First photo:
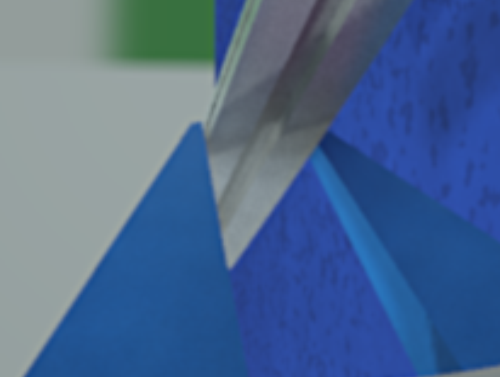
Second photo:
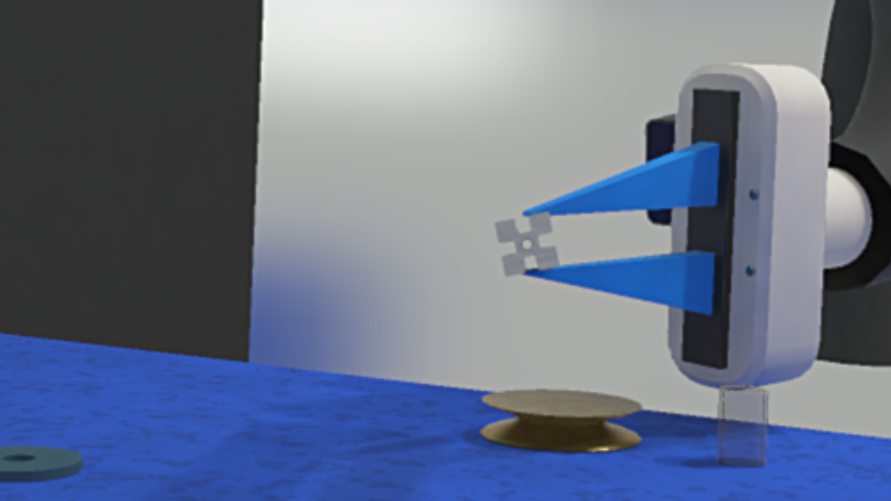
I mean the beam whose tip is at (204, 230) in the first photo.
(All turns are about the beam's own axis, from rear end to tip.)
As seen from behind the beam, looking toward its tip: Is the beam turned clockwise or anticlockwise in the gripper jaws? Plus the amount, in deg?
14° clockwise

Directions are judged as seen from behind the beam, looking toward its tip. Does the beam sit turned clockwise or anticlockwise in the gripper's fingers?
clockwise

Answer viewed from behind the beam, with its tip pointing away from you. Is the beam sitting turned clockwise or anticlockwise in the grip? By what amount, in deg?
14° clockwise

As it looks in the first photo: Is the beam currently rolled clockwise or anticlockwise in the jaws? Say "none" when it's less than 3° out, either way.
clockwise
